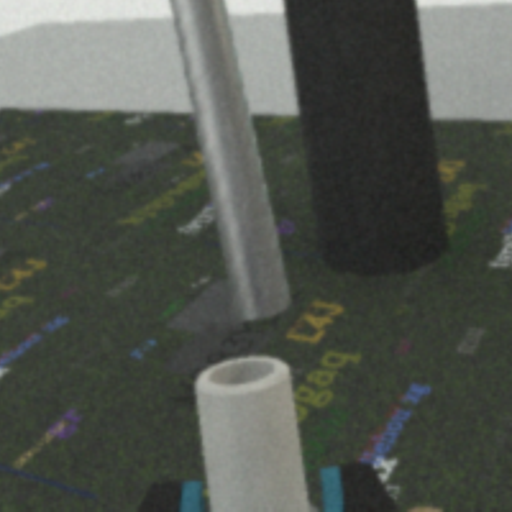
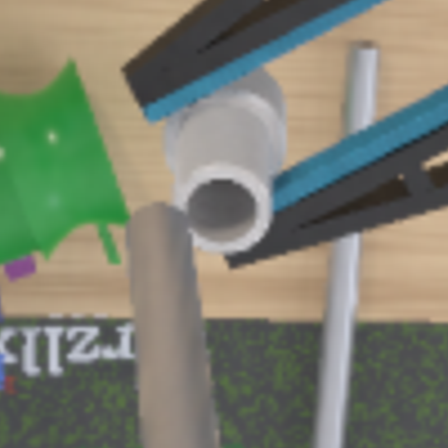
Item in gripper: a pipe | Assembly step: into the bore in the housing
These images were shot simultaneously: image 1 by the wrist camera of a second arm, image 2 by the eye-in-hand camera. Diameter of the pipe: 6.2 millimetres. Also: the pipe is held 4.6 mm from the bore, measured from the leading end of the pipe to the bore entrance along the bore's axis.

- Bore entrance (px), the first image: (241, 372)
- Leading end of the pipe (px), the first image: (263, 307)
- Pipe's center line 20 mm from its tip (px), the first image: (224, 126)
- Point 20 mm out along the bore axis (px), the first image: (214, 173)
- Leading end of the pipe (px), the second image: (158, 231)
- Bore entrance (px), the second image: (221, 211)
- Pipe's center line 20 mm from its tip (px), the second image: (170, 343)
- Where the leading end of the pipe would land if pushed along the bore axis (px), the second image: (160, 208)
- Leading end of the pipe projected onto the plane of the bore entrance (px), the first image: (269, 352)
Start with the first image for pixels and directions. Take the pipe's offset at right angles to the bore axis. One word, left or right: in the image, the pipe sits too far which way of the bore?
right
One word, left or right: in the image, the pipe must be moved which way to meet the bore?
left
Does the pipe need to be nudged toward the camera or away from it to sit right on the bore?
Toward it
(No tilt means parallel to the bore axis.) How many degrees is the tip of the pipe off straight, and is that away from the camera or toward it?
4°, away from the camera
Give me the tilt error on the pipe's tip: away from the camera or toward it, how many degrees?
Away from the camera, 4°
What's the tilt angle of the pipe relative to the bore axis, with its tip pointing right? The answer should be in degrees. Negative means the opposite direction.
4
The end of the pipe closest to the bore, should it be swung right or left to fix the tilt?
It should be swung left.
